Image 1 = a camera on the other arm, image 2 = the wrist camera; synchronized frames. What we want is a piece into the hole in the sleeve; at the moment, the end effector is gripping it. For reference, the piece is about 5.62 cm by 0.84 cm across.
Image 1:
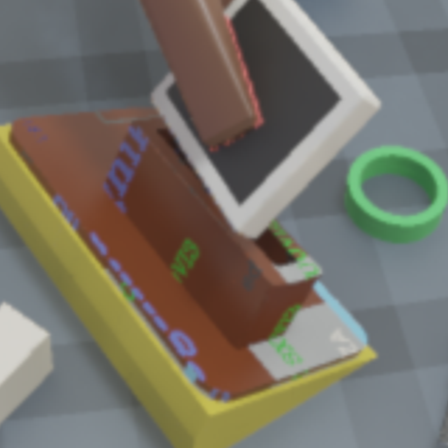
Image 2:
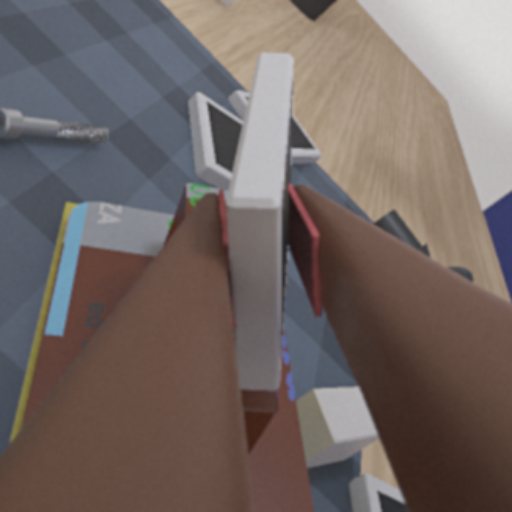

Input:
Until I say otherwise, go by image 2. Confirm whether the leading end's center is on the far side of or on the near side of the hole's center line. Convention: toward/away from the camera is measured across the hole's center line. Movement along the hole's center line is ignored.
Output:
near side
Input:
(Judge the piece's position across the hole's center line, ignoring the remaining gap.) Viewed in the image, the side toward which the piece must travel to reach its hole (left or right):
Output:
Left
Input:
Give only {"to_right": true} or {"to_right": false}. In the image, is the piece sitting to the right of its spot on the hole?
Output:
{"to_right": true}
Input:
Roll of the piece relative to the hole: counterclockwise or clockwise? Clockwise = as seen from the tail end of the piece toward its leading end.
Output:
clockwise
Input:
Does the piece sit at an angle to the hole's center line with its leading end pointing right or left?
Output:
right
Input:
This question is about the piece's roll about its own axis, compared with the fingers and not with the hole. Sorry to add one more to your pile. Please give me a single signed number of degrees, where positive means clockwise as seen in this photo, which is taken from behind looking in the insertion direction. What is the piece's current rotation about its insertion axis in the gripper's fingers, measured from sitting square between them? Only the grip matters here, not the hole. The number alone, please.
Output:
11.5
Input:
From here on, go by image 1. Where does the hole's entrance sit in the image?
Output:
(224, 193)
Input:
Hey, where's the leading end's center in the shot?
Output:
(197, 165)
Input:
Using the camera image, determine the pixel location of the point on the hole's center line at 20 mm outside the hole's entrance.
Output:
(254, 136)
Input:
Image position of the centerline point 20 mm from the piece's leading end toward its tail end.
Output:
(247, 111)
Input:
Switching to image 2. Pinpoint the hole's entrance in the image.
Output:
(225, 277)
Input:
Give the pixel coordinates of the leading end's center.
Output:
(268, 285)
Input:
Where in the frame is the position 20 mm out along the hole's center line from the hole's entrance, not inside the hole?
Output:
(252, 219)
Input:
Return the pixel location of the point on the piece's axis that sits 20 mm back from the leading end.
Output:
(267, 220)
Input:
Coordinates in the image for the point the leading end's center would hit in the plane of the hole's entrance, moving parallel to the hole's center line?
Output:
(259, 302)
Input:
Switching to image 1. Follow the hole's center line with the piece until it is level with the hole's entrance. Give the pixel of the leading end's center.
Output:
(189, 182)
